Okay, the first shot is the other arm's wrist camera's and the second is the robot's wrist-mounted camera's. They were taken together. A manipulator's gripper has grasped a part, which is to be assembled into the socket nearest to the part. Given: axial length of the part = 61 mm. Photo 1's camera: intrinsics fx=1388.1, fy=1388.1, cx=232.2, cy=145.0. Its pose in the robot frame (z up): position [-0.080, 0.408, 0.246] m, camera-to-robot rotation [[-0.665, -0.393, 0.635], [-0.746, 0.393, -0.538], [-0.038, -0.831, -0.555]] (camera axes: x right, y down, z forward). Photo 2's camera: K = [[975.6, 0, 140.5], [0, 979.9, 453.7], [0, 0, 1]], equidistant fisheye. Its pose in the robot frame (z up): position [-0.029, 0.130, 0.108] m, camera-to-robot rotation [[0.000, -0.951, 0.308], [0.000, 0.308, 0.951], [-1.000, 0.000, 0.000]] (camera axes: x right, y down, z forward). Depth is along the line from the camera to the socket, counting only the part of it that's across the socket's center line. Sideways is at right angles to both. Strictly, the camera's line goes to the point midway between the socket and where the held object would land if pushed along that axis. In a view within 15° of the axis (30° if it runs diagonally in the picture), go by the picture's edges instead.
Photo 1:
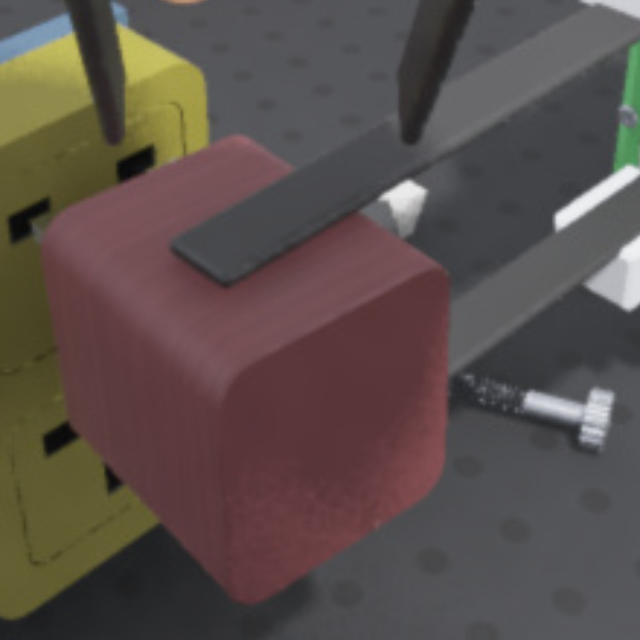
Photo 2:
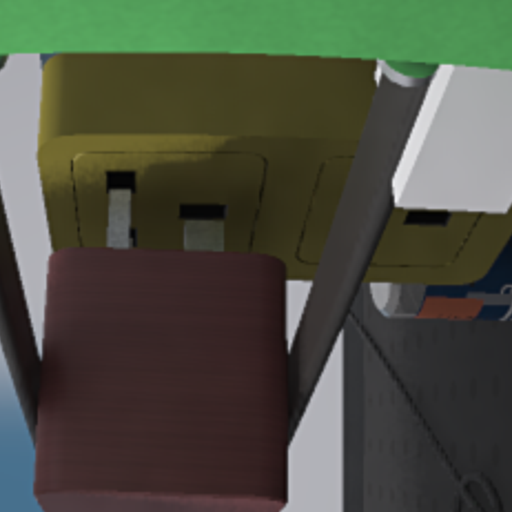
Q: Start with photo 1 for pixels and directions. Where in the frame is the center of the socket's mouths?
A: (90, 238)
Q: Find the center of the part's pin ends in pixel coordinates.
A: (111, 242)
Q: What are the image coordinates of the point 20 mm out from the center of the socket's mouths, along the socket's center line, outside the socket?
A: (164, 292)
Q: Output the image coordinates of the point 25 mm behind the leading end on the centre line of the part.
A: (195, 314)
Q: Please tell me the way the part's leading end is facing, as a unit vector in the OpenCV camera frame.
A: [-0.59, -0.40, 0.70]
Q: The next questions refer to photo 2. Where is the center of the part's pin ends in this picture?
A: (167, 221)
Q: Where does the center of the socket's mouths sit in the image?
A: (167, 211)
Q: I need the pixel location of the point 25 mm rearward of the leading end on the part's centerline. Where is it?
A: (164, 334)
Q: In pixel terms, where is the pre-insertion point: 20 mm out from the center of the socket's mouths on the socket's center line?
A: (168, 295)
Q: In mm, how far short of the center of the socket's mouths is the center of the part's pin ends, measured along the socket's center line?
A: 3.6 mm
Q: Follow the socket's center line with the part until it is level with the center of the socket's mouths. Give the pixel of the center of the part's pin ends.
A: (167, 206)
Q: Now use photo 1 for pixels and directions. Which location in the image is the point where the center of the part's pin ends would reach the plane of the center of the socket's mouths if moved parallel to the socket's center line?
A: (98, 233)
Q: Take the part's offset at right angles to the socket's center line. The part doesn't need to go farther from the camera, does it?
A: No, it doesn't.
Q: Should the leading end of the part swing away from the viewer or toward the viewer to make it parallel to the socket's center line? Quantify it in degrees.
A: 5 degrees toward
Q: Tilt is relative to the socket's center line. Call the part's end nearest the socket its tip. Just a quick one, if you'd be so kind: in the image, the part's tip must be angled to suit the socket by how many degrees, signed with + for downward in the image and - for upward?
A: +3°
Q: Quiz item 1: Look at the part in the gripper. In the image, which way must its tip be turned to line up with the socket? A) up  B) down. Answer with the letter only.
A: B
